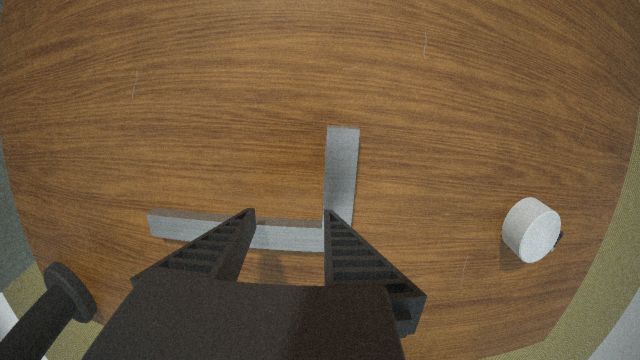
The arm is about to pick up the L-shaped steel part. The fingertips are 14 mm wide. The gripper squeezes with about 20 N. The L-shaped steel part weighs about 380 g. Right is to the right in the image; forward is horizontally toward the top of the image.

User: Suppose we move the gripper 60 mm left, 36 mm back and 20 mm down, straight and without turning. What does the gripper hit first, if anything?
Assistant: The L-shaped steel part

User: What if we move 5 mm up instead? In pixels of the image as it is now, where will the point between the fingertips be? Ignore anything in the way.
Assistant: (288, 223)

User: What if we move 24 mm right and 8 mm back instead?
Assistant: (329, 230)

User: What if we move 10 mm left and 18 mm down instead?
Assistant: (278, 206)

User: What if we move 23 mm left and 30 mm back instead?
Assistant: (258, 257)

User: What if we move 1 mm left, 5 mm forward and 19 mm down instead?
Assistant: (291, 198)
